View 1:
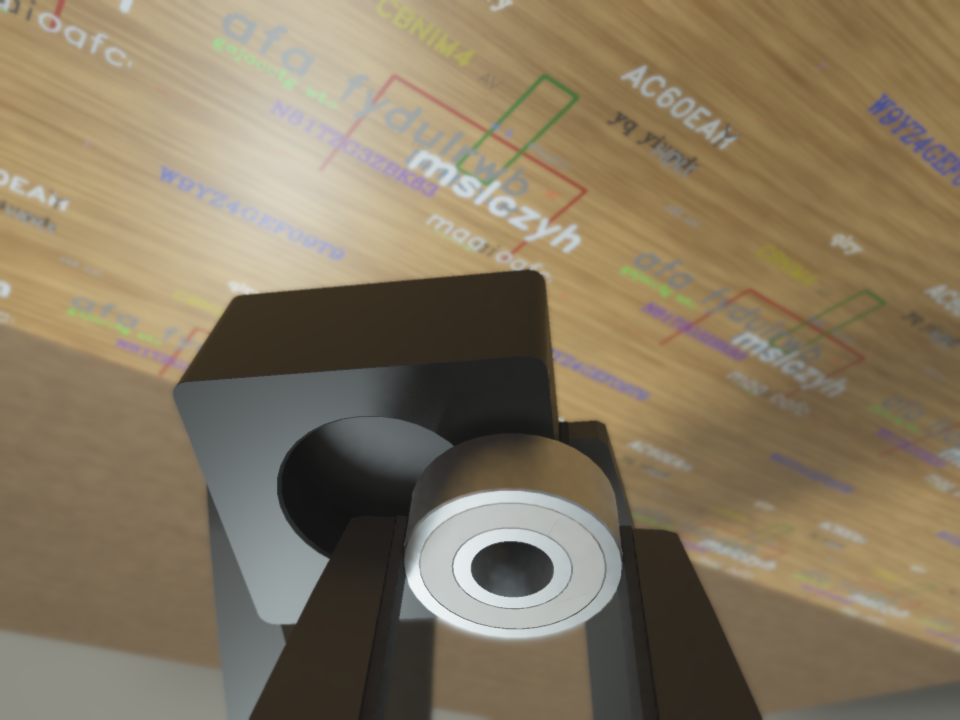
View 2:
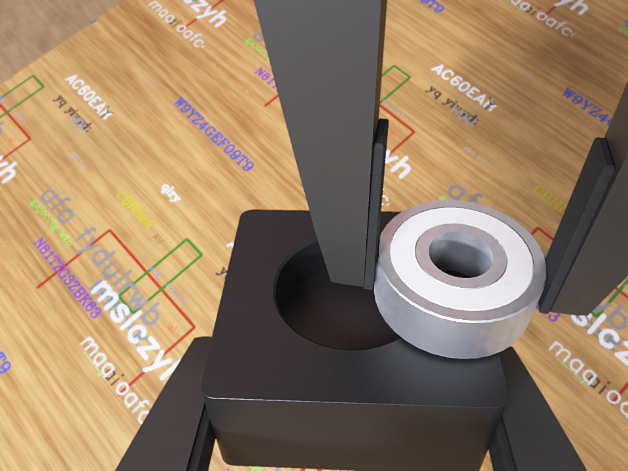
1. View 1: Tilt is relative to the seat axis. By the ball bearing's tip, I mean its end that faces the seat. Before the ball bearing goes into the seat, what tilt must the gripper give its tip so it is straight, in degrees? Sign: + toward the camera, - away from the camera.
-2°
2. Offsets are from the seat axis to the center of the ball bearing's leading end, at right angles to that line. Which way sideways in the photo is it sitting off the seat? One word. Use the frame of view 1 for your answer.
right
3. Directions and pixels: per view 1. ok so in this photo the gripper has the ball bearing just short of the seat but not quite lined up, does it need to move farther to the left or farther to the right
farther to the left
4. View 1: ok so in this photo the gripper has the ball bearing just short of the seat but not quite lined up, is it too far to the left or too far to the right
too far to the right
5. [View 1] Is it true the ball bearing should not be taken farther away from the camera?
No
